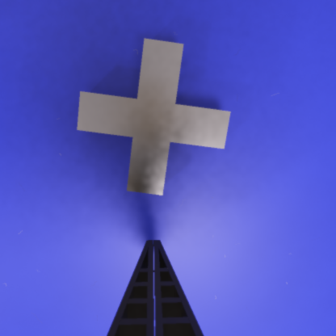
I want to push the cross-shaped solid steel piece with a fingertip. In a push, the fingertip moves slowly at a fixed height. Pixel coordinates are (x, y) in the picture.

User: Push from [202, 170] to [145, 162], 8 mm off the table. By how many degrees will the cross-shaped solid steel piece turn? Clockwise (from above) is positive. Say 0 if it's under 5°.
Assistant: 22
